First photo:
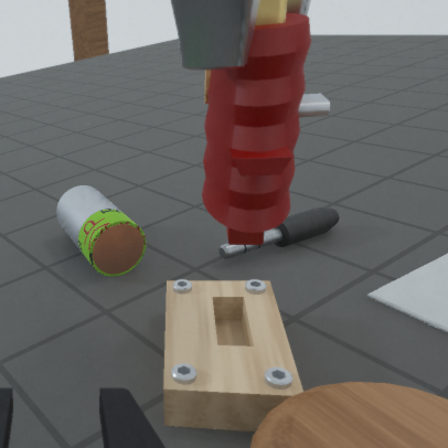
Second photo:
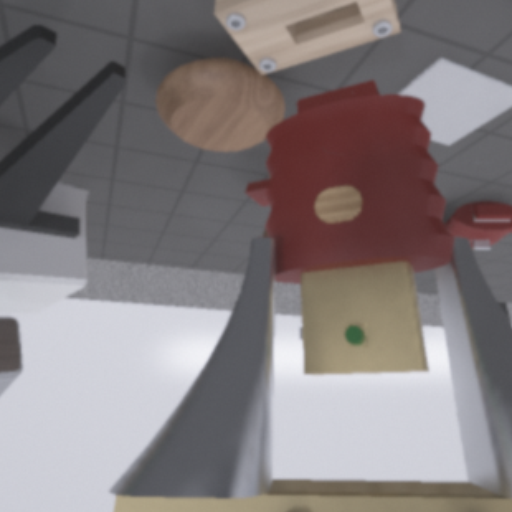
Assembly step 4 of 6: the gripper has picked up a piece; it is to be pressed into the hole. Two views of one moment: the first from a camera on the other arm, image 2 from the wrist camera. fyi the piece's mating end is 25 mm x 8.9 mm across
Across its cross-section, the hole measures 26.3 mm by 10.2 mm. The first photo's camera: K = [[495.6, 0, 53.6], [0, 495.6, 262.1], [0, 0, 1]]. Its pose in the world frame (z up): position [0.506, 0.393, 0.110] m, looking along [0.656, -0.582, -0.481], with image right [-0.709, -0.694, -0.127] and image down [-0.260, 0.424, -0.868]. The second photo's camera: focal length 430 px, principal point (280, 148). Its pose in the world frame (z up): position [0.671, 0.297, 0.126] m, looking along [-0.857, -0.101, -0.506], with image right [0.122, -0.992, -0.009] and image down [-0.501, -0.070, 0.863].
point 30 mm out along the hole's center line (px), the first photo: (236, 235)
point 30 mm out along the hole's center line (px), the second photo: (328, 92)
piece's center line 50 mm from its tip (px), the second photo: (353, 253)
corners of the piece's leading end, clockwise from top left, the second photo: (298, 99), (372, 79), (378, 95), (307, 112)
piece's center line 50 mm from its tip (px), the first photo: (256, 40)
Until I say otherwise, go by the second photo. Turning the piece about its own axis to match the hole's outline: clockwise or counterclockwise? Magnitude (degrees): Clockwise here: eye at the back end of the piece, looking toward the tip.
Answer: counterclockwise, 2°
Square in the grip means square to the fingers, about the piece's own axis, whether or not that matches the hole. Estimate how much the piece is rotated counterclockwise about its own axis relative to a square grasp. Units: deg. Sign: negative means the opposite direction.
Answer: 22
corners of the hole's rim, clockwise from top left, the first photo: (212, 296), (243, 296), (253, 346), (217, 345)
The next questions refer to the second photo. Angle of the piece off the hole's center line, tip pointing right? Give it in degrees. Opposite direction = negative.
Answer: -1
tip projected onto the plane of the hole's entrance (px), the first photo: (236, 314)
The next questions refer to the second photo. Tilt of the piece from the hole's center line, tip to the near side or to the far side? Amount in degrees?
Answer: near side, 1°
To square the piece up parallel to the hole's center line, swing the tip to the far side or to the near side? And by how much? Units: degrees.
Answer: far side, 1°
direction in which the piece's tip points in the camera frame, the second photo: [-0.01, -0.87, 0.50]
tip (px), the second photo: (338, 97)
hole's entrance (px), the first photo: (231, 319)
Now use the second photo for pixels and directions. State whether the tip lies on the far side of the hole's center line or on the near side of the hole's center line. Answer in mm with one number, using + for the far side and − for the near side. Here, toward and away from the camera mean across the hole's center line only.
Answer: 0.9
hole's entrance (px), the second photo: (324, 24)
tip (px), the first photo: (241, 226)
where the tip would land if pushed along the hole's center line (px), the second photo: (333, 25)
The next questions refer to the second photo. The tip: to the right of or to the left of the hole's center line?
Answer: right
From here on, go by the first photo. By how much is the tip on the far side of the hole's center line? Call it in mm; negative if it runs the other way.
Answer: 2.8
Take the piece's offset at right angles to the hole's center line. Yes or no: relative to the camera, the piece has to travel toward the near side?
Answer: Yes
